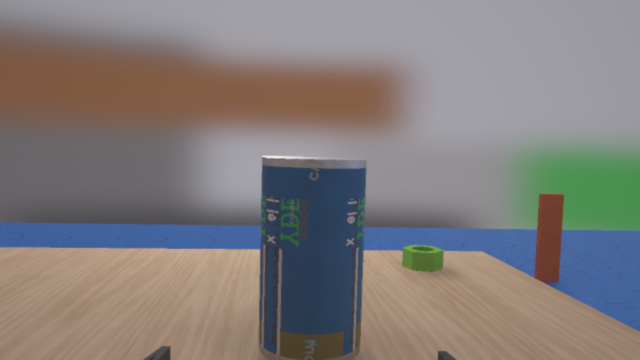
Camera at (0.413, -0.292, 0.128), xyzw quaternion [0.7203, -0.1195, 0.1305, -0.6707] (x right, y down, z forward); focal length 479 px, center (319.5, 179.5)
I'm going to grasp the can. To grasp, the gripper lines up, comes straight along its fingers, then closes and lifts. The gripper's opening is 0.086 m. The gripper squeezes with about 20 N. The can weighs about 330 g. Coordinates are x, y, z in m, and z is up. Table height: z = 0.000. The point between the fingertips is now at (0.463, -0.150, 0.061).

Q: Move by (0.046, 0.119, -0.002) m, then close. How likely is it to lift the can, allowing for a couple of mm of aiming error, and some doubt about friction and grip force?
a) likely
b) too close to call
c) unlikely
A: c
